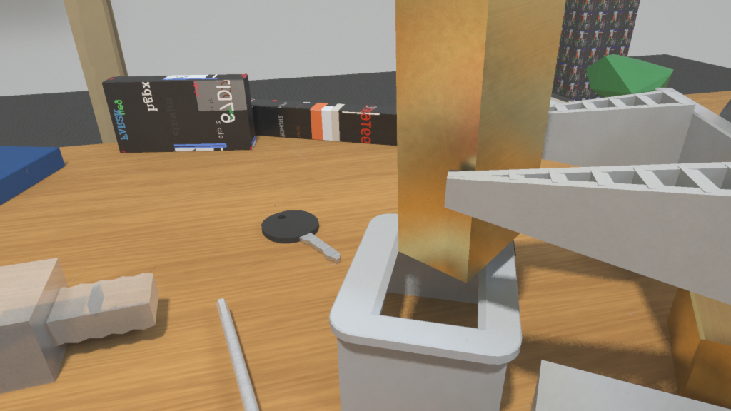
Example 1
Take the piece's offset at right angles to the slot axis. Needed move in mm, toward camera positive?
8.7 mm
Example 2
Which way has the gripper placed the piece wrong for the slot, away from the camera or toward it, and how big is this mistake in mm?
Away from the camera, 8.7 mm.
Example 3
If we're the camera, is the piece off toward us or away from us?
away from us
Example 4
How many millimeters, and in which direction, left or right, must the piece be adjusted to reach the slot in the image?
8.9 mm, left
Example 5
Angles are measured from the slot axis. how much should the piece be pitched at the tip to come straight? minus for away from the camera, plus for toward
+3°
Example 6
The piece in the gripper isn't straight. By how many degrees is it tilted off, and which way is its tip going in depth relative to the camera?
3°, tip away from the camera
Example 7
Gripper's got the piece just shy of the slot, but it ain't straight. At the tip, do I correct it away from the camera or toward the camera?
Toward
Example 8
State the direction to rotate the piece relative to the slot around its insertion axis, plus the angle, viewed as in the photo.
counterclockwise, 30°
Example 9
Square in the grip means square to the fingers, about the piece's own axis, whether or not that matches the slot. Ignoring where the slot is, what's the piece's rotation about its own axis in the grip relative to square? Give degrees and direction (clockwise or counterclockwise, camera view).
30° clockwise
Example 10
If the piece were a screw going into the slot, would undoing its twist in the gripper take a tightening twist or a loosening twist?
It would take a loosening twist of 30 degrees.
